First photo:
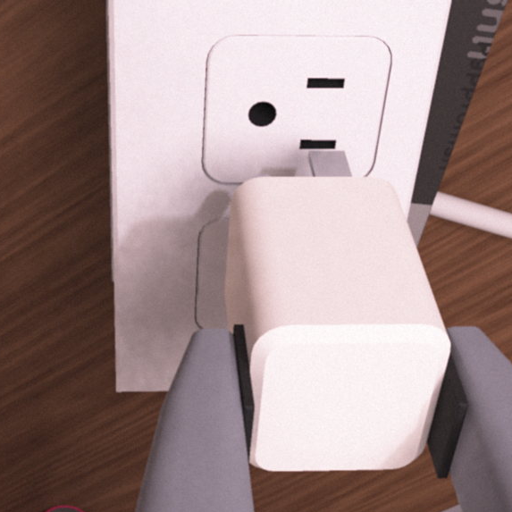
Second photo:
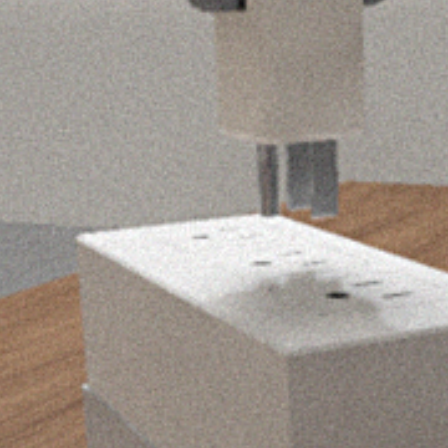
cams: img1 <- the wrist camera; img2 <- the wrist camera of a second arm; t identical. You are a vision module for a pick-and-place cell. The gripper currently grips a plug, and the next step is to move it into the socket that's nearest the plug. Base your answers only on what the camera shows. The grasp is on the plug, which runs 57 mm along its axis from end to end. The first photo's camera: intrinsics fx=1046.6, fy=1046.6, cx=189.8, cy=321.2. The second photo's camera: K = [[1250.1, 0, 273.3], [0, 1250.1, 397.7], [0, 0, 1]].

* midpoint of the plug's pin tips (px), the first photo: (293,183)
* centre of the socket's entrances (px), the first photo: (294,114)
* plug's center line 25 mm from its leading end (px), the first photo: (312,268)
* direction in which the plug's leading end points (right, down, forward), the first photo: [-0.05, -0.65, 0.76]
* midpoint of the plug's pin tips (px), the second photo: (292,214)
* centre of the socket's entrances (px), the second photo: (284,260)
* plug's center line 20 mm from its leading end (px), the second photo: (290,126)
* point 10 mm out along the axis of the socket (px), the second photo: (283,218)
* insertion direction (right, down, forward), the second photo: [0.03, 0.95, 0.31]
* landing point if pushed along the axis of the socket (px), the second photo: (293,266)
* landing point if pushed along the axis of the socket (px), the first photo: (285,148)
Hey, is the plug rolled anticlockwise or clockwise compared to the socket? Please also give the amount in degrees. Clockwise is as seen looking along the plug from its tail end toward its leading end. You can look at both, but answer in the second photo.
0°
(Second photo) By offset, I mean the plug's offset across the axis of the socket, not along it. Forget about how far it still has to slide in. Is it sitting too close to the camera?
Yes
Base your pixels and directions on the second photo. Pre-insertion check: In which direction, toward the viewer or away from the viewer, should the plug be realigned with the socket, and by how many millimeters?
Away from the viewer, 7 mm
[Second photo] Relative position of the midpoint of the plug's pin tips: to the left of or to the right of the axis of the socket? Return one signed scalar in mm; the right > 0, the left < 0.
2
